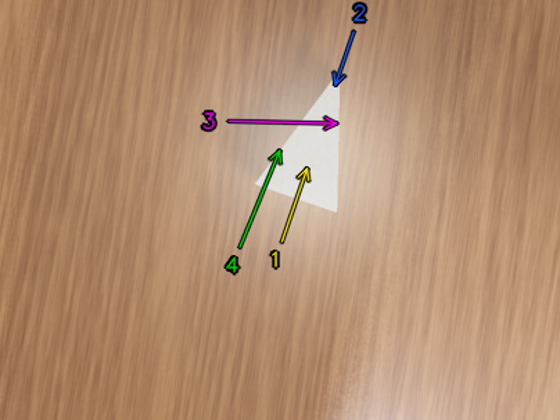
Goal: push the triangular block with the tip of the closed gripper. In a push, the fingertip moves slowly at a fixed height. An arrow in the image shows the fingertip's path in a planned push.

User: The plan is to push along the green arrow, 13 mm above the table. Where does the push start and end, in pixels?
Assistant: From (239, 247) to (279, 151)

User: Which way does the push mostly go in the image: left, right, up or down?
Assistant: up

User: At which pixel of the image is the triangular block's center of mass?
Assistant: (310, 156)

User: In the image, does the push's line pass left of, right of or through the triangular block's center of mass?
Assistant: Left of it

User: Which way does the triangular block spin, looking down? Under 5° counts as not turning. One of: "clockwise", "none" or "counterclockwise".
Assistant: clockwise
